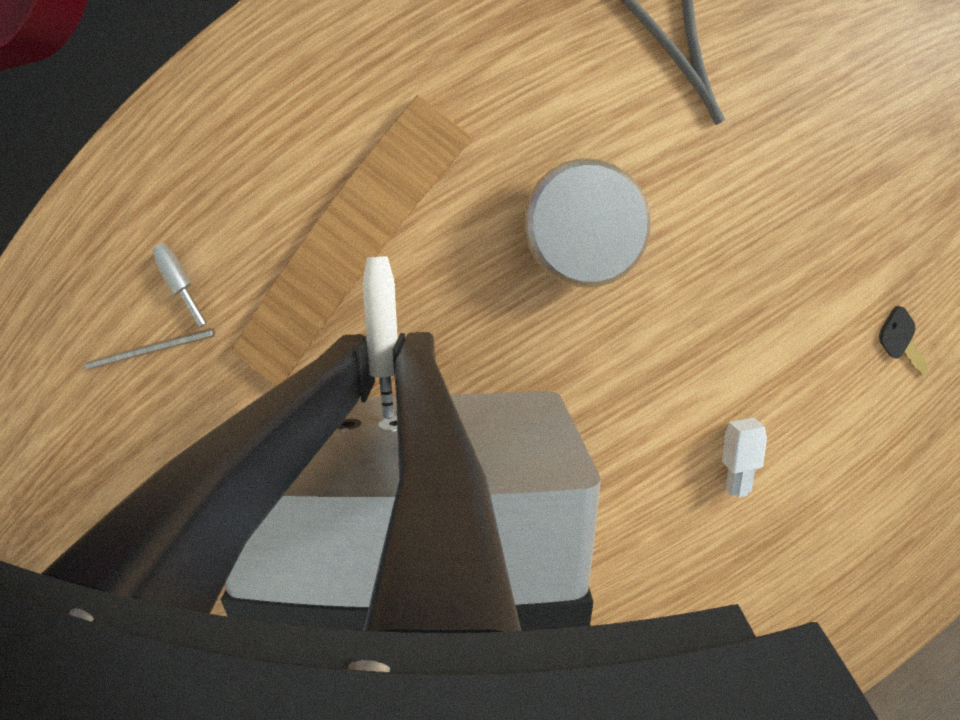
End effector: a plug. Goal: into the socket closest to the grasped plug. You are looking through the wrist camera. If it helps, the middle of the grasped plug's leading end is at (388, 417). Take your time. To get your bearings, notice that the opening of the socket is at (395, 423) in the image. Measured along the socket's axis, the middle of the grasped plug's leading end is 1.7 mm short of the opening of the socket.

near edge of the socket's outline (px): (395, 425)
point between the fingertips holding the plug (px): (387, 357)
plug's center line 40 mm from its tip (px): (378, 284)
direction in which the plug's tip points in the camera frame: [0.03, 0.97, 0.25]
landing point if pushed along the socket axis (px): (389, 422)
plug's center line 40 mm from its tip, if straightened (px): (377, 285)
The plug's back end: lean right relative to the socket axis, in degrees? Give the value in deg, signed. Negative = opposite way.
0
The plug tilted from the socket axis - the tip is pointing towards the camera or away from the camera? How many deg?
towards, 3°
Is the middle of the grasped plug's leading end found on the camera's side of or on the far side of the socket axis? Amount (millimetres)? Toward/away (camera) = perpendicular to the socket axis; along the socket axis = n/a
far side, 1 mm
